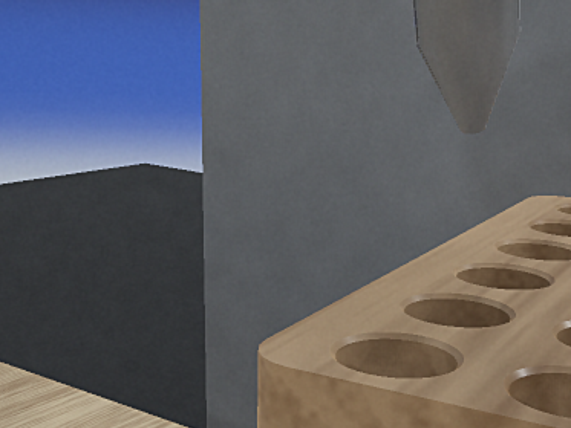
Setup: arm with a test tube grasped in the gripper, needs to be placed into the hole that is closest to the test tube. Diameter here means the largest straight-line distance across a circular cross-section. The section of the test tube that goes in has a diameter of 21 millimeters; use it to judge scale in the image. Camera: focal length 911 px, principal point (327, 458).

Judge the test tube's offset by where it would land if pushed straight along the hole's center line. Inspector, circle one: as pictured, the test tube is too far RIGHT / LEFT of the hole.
Left
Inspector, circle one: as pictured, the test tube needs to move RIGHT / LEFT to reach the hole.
Right
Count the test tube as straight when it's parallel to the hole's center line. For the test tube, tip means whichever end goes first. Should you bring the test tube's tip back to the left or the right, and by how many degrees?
The left, 9°
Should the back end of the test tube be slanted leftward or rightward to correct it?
It should be slanted rightward.
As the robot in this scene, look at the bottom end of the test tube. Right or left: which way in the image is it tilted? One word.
right
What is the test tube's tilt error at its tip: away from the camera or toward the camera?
The tip is off by 14° away from the camera.
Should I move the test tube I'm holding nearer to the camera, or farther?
I should move it nearer.
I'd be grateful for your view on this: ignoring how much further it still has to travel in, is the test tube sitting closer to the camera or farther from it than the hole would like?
farther
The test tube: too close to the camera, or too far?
Too far
